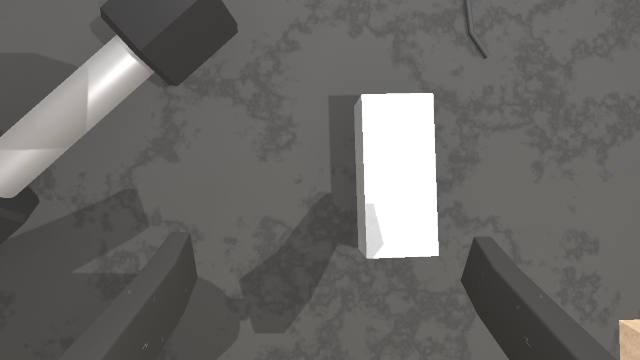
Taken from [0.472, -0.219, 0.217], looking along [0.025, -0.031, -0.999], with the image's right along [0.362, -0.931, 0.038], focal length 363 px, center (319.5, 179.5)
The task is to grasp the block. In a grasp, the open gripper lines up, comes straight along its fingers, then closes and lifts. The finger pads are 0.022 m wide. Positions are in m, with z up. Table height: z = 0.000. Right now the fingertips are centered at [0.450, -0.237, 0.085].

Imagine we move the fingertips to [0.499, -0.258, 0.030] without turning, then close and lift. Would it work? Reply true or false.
true
